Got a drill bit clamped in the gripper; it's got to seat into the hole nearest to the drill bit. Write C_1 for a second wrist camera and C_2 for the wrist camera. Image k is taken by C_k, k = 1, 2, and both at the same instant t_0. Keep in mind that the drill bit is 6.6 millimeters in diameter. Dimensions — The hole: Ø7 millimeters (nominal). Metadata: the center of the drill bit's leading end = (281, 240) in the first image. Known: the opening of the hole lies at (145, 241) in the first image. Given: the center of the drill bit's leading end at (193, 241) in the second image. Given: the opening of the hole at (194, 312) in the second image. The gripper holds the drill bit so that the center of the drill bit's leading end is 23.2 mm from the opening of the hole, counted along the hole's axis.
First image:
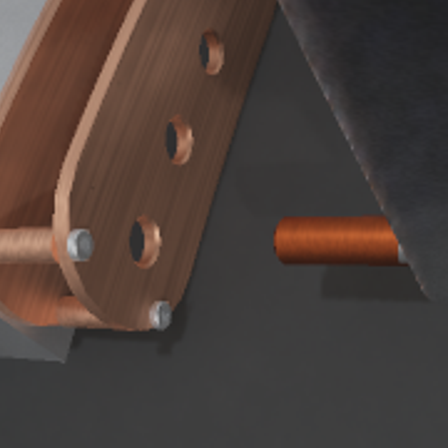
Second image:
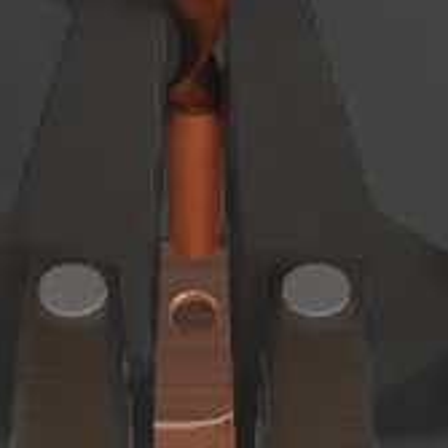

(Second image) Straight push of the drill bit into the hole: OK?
Yes. It's lined up and straight, so push it straight in.
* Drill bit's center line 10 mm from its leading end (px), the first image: (348, 240)
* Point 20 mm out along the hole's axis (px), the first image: (261, 240)
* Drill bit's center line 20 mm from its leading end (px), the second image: (194, 161)
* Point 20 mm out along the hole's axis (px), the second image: (194, 252)
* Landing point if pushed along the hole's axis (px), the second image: (193, 312)
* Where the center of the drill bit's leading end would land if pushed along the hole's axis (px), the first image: (145, 241)
